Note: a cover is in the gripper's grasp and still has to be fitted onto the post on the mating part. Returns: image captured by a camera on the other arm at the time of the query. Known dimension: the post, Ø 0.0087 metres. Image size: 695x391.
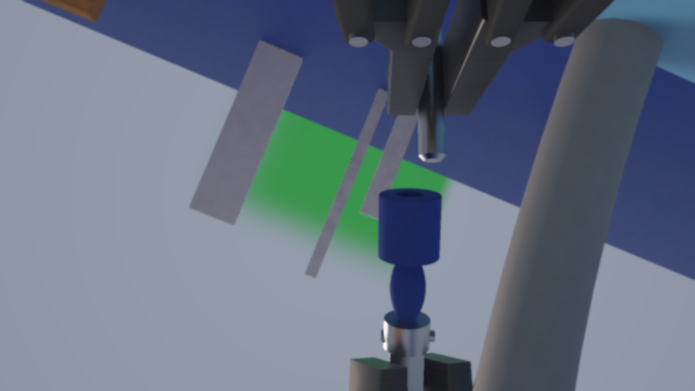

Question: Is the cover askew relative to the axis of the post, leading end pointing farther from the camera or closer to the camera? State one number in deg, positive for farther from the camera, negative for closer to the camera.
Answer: -21
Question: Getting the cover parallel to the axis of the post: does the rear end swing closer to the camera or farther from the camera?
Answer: Closer
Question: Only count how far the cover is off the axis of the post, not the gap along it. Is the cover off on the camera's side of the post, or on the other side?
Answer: the camera's side
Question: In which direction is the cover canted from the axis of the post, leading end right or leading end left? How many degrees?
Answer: Right, 3°
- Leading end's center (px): (410, 194)
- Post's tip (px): (432, 160)
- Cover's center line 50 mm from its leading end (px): (406, 340)
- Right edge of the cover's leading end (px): (442, 195)
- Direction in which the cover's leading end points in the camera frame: [0.00, -0.98, -0.21]
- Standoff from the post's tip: 11.9 mm
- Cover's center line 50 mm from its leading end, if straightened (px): (413, 359)
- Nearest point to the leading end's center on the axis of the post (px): (433, 196)
